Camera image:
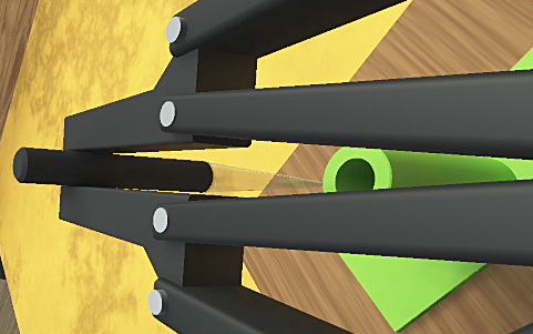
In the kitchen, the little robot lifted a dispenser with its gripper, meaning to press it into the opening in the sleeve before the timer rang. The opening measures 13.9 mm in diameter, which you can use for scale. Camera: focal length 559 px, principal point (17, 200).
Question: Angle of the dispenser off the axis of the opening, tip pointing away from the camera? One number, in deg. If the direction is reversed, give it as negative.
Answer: 1.7
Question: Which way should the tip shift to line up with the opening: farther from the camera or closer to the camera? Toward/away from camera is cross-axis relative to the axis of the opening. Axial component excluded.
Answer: closer
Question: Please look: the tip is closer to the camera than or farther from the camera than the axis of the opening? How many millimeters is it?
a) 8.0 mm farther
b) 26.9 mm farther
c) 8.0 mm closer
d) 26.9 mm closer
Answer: a
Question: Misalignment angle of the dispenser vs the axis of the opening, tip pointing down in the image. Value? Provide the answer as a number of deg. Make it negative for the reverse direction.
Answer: -1.2
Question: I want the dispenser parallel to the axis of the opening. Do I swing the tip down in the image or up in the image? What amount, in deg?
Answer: 1.2° down
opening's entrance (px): (354, 180)
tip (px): (320, 184)
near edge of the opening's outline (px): (374, 182)
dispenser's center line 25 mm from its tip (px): (257, 180)
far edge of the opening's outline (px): (335, 178)
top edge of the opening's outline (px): (357, 157)
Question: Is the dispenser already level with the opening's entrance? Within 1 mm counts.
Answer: no
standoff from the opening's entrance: 4.6 mm
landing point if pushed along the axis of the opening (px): (331, 185)
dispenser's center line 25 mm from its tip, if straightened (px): (255, 178)
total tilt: 2.0°
